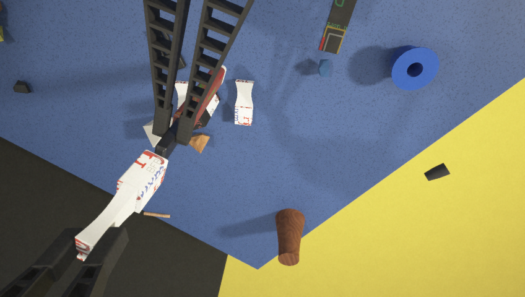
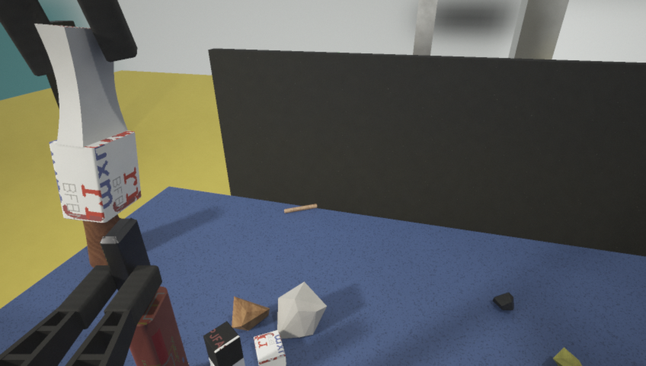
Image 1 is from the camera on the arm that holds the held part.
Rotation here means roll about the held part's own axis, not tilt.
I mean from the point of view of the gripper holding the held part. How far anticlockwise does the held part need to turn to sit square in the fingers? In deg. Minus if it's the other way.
23
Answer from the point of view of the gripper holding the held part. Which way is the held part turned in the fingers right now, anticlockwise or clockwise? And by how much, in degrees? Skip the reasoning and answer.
23° clockwise
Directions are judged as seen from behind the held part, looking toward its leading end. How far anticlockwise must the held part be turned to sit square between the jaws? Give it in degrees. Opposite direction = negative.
23
